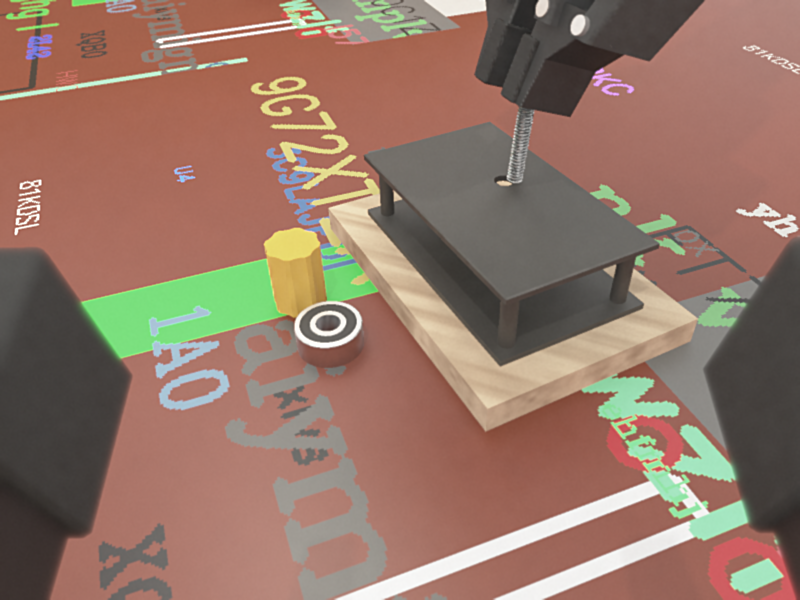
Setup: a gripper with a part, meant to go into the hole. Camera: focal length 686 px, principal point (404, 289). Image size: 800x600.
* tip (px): (514, 179)
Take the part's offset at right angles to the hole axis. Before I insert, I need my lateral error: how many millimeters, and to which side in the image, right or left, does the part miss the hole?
3 mm, right
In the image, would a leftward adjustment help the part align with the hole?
Yes
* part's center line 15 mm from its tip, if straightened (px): (518, 136)
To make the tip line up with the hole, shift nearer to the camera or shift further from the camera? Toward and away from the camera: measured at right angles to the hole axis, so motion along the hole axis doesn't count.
further
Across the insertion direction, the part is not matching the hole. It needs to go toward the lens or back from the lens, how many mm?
Back from the lens, 2 mm.
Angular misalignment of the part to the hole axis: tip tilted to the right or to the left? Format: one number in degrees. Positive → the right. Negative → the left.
-4
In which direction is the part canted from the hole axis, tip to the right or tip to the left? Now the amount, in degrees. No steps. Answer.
4 degrees left
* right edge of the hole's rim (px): (514, 181)
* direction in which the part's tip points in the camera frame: [-0.04, 0.76, 0.65]
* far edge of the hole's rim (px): (504, 175)
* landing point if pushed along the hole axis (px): (514, 183)
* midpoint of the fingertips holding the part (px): (521, 95)
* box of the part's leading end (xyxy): [506, 175, 522, 183]
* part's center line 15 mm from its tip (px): (521, 136)
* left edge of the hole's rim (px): (493, 179)
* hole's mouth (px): (504, 180)
